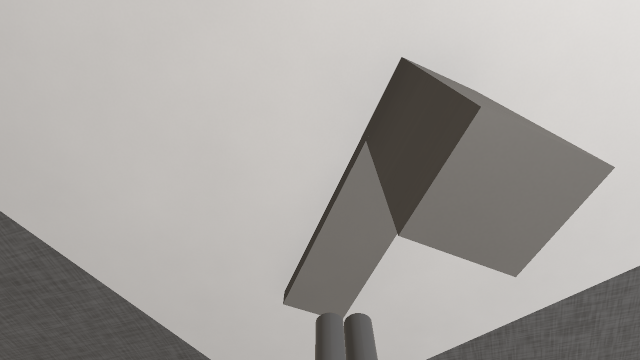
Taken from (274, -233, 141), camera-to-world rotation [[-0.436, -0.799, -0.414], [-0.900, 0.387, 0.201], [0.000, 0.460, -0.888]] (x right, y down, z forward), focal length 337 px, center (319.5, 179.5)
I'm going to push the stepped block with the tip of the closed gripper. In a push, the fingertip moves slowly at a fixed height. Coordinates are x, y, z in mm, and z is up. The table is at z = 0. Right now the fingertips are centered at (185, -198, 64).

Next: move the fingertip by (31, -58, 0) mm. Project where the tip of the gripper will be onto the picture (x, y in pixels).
(497, 186)

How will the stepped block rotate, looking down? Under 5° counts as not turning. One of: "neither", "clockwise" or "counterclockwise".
neither

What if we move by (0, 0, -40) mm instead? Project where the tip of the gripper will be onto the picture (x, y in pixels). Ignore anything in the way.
(337, 248)
